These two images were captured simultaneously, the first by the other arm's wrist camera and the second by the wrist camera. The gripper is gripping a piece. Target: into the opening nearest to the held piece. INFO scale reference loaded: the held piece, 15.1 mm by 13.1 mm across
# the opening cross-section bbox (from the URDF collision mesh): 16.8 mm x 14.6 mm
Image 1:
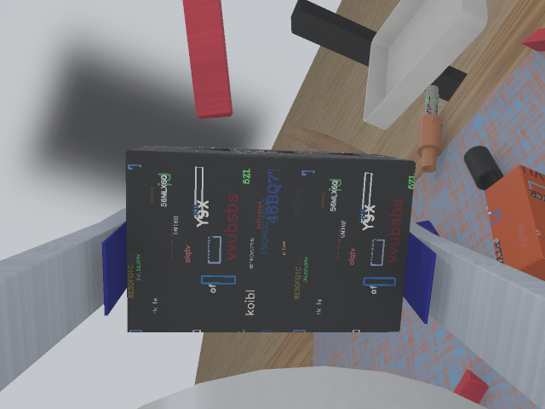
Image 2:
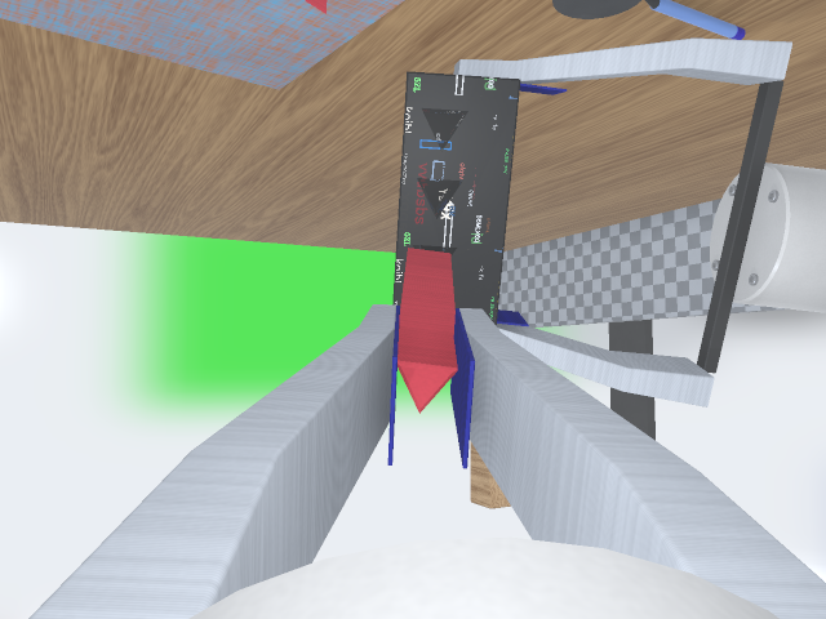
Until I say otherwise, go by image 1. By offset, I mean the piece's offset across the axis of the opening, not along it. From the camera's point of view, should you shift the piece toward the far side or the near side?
The near side

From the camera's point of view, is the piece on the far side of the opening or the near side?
The far side

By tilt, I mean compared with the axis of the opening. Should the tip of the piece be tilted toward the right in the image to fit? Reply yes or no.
no

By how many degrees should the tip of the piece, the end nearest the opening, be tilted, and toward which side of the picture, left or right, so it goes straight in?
8° to the left

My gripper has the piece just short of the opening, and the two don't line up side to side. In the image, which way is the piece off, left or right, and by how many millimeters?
Right, 1.0 mm
